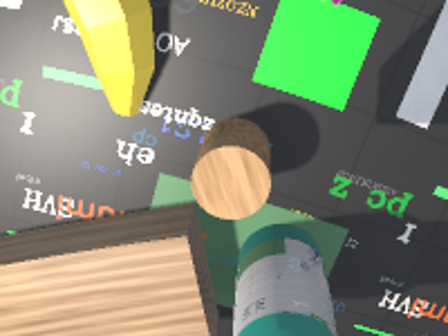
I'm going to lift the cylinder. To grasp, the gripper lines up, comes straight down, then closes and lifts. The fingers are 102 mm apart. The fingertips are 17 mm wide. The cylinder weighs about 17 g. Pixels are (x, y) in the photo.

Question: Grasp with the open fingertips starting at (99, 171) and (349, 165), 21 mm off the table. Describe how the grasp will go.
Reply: It's held firmly, and lifts cleanly.
